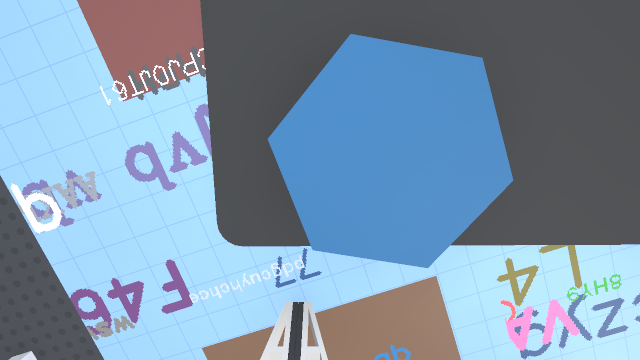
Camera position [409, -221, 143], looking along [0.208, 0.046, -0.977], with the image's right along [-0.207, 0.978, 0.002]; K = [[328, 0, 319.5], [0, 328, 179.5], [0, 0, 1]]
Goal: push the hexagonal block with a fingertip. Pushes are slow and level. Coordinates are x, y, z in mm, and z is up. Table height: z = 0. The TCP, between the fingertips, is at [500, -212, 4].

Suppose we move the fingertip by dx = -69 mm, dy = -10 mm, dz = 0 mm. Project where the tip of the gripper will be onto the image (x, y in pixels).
[307, 161]

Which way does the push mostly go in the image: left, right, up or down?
up

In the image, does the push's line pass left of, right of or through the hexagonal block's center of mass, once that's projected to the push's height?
Left of it

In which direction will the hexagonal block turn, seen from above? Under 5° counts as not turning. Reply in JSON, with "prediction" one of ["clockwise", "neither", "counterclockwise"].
{"prediction": "clockwise"}

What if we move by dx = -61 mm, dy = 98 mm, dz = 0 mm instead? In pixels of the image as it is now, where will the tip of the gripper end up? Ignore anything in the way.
[539, 226]

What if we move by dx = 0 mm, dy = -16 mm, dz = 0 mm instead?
[266, 299]

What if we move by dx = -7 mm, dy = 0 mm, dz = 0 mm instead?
[301, 293]
